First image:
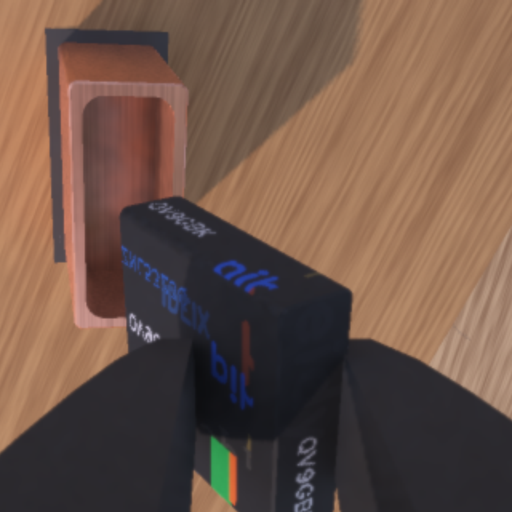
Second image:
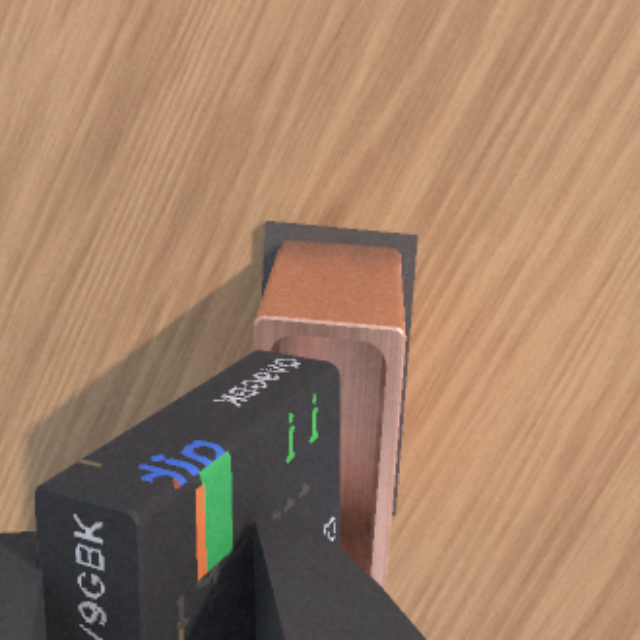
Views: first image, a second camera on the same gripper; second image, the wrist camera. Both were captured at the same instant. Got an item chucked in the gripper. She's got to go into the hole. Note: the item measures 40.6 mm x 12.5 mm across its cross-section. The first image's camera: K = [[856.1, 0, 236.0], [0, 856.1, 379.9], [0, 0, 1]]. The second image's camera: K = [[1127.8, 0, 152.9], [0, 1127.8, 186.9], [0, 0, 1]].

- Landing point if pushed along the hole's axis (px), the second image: [308, 423]
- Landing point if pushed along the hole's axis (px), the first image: [138, 256]
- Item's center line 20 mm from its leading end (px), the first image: [216, 355]
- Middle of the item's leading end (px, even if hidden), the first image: [155, 309]
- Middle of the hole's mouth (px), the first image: [128, 214]
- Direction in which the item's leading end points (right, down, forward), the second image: [0.54, -0.17, 0.82]
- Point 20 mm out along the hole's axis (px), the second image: [311, 547]

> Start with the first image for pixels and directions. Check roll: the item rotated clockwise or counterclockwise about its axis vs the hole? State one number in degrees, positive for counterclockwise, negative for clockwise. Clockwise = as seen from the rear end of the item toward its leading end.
4

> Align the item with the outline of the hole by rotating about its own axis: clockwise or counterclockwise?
Clockwise

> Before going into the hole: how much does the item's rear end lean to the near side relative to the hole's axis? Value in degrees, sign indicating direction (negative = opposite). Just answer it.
-7

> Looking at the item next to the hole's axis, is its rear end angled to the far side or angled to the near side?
Far side

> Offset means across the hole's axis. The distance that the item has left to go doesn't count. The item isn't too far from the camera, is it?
Yes, it is.
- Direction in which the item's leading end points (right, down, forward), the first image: [-0.56, -0.44, 0.70]

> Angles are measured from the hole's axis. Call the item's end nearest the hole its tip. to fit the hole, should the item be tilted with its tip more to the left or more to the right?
right
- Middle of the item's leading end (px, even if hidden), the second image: [296, 505]
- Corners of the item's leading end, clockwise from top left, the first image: [120, 209], [181, 196], [186, 393], [133, 411]
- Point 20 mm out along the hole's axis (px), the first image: [140, 250]

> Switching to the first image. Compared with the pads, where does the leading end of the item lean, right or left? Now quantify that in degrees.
34 deg left
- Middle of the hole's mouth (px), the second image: [319, 479]
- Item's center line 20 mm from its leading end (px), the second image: [219, 576]
